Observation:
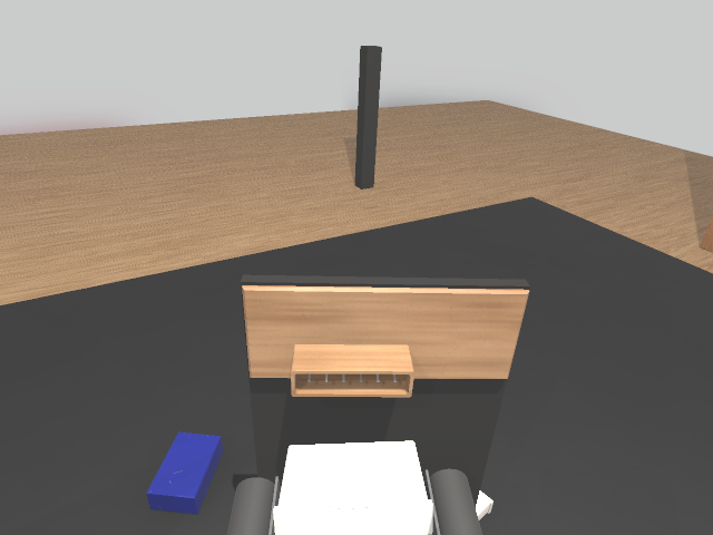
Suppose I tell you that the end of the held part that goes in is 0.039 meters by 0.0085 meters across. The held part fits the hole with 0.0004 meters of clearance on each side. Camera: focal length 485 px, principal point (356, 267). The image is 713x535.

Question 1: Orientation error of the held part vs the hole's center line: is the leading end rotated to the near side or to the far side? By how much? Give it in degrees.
Far side, 14°
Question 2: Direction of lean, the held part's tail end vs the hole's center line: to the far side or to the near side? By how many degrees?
Near side, 14°
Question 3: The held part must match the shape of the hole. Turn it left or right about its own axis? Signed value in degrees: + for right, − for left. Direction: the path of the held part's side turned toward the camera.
3
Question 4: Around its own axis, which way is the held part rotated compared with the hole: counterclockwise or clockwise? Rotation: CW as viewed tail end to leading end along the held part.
Counterclockwise
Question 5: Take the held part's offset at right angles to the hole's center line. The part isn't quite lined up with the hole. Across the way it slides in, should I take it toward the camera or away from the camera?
toward
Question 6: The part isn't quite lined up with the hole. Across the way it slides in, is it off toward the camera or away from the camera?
away
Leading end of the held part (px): (352, 454)
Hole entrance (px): (352, 384)
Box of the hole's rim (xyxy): [294, 373, 410, 394]
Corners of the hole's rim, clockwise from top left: (294, 373), (410, 374), (408, 394), (295, 394)
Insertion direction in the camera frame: [-0.04, -0.48, 0.87]
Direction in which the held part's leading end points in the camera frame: [-0.02, -0.27, 0.96]
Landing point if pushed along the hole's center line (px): (350, 399)
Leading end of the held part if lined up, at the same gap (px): (354, 438)
